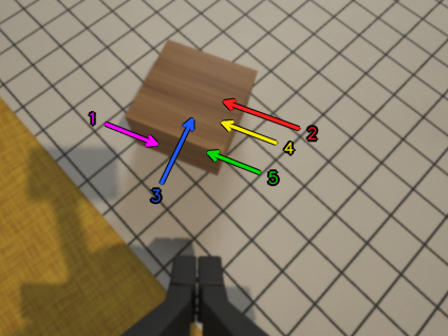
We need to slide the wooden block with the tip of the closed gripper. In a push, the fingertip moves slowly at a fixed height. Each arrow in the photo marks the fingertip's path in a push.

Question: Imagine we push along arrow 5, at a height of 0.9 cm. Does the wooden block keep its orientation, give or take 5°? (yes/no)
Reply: no
